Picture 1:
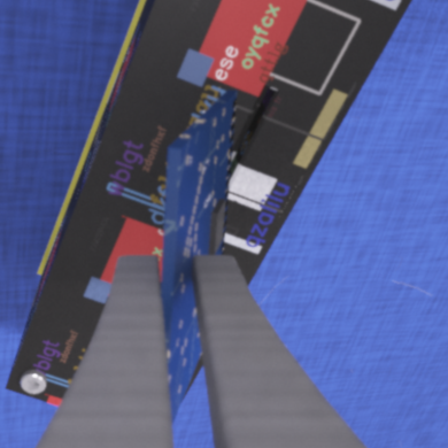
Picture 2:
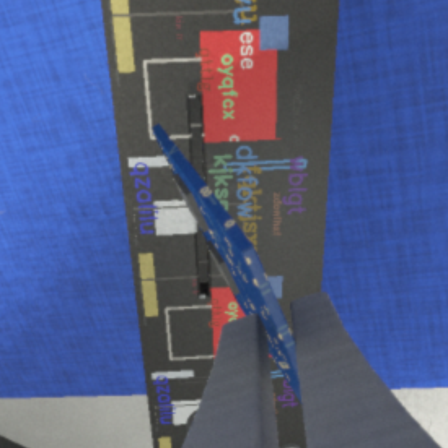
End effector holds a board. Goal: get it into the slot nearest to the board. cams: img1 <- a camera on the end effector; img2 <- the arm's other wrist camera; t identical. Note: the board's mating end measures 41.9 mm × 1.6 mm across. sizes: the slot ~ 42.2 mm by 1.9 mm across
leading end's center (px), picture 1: [223, 205]
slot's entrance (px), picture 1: [221, 188]
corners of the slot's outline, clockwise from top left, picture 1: [266, 87], [276, 91], [182, 275], [173, 272]
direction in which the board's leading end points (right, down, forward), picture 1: [0.30, -0.33, 0.89]
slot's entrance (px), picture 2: [200, 206]
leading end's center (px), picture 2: [201, 222]
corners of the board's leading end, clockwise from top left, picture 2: [150, 128], [159, 124], [243, 297], [236, 301]
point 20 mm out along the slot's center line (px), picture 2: [204, 257]
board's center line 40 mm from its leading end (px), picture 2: [293, 356]
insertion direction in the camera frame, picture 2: [-0.07, -0.51, 0.85]
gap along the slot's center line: 6.9 mm
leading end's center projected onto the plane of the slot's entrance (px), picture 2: [200, 206]
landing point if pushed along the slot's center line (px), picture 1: [221, 188]

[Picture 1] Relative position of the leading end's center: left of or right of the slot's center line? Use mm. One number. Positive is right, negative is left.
0.0

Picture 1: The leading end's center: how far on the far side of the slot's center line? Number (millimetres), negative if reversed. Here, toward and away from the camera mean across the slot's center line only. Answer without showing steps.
0.0

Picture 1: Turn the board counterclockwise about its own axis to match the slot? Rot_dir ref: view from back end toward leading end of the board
no

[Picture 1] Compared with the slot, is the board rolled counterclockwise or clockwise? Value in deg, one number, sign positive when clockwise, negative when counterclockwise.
-21

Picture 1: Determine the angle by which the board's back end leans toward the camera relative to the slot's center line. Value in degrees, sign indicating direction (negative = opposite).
10

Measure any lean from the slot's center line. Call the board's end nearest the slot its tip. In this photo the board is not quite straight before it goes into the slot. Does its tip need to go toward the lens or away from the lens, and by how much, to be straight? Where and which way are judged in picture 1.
Toward the lens, 10°

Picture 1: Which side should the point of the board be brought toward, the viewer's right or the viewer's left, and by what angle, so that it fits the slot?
The viewer's left, 12°

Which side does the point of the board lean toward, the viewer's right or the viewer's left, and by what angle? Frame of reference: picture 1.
The viewer's right, 12°
